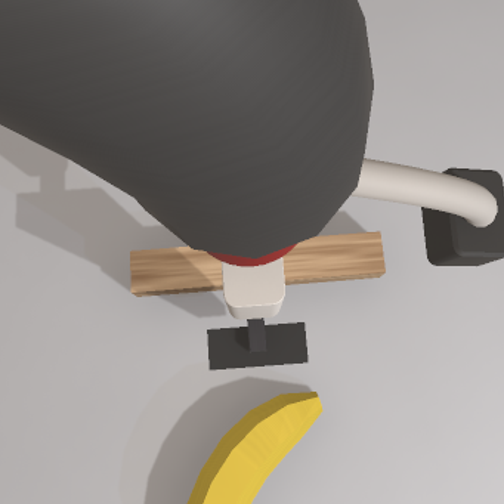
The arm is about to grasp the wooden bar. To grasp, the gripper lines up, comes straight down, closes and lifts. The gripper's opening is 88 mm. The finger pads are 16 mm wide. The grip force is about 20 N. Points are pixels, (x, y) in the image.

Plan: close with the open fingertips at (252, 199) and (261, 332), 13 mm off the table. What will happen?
It's held firmly, and lifts cleanly.
